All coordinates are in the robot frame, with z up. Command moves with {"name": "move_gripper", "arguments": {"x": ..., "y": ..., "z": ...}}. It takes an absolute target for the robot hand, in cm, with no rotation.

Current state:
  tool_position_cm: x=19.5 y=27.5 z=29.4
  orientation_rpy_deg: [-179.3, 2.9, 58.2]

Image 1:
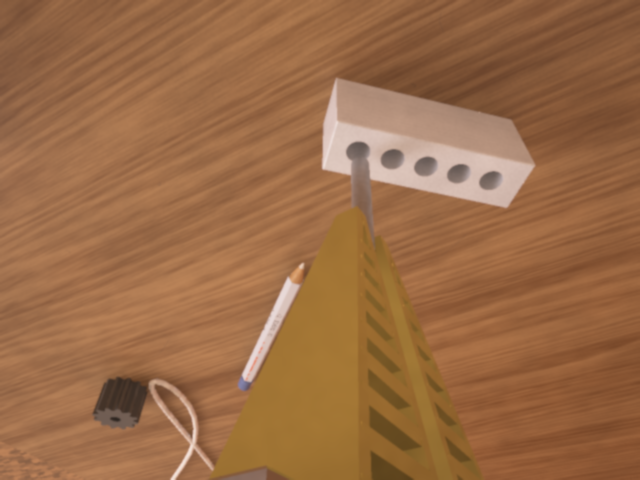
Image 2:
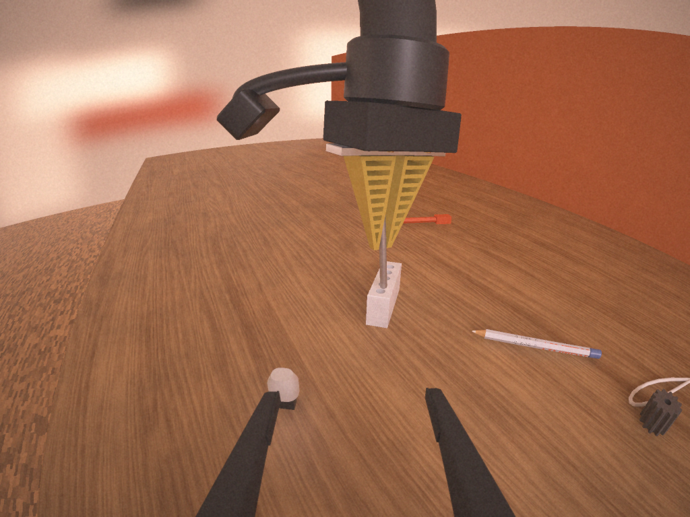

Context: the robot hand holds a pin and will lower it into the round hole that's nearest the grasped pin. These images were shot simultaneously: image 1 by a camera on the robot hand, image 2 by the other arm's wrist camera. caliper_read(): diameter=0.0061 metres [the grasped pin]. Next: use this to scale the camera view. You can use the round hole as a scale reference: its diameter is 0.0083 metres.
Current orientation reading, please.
[-179.3, 2.9, 58.2]
